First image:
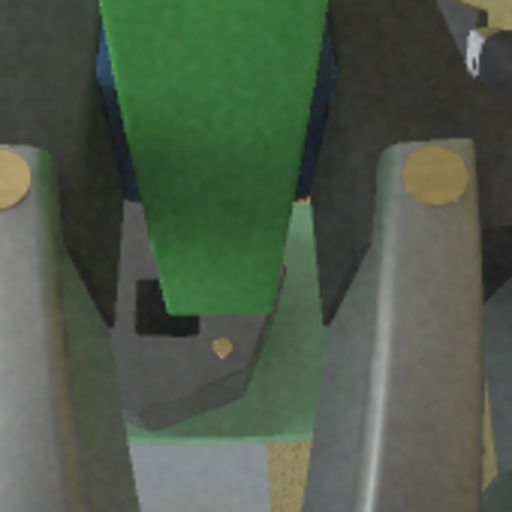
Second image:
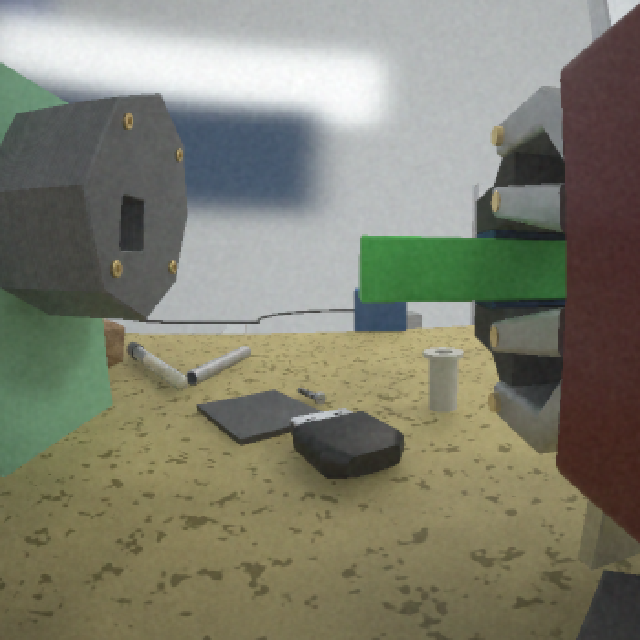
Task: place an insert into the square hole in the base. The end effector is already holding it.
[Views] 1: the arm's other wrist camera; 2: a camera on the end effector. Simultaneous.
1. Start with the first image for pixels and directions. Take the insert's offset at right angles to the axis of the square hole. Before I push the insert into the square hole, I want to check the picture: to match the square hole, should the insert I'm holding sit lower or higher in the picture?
higher

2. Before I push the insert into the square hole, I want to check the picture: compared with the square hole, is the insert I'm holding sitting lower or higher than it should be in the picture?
lower

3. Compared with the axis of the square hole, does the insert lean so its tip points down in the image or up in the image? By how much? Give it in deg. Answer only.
0 degrees
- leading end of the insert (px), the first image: (219, 267)
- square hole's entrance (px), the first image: (168, 306)
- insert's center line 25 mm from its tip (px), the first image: (217, 193)
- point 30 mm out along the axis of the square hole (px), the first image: (158, 265)
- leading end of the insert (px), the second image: (360, 268)
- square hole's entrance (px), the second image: (133, 224)
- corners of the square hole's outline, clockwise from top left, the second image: (122, 194), (145, 201), (143, 251), (119, 250)
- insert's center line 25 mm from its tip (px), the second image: (462, 269)
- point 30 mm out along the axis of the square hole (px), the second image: (225, 223)
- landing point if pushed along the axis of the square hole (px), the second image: (106, 266)
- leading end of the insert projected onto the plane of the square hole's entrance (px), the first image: (220, 363)
